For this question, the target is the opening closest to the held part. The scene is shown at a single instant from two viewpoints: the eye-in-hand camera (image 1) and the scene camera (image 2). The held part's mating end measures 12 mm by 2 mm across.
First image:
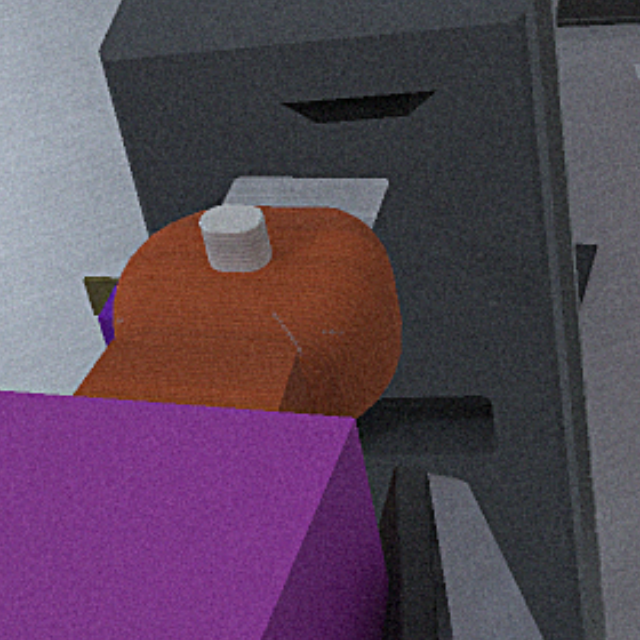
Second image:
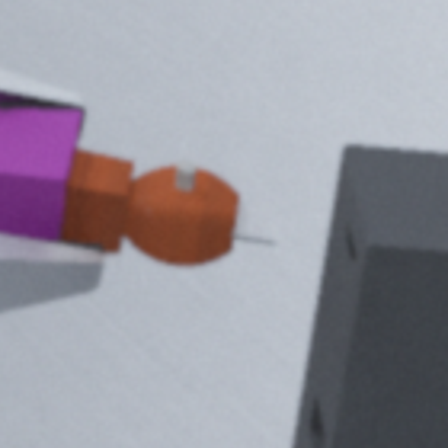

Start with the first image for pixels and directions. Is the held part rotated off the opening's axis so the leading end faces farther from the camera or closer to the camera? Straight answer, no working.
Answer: closer
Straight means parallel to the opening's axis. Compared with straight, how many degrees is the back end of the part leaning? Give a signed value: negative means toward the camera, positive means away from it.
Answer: +3°
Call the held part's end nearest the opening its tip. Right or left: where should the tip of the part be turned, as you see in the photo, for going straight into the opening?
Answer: left
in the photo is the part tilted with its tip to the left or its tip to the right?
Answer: right
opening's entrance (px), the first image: x=359, y=108
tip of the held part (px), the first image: x=313, y=188
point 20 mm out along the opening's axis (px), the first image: x=336, y=260
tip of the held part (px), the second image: x=278, y=229
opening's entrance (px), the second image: x=350, y=243
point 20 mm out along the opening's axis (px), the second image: x=223, y=233
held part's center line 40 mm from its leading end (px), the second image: x=23, y=192
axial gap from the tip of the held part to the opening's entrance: 11.1 mm
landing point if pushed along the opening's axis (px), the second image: x=348, y=235
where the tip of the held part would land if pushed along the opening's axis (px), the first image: x=328, y=109
